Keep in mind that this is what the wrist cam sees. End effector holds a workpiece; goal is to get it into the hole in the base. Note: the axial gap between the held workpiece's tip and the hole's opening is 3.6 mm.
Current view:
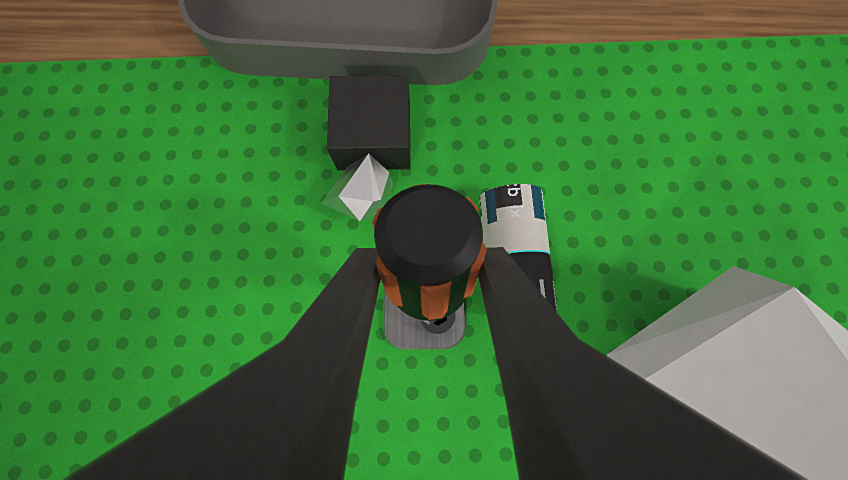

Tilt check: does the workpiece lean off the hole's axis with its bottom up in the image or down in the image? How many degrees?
10° down
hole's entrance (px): (437, 315)
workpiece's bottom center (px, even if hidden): (429, 314)
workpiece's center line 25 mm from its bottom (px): (429, 296)
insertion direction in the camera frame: [0.00, 0.24, 0.97]
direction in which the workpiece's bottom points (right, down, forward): [0.01, 0.39, 0.92]
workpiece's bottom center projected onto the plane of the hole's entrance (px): (429, 315)
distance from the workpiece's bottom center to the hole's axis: 3 mm
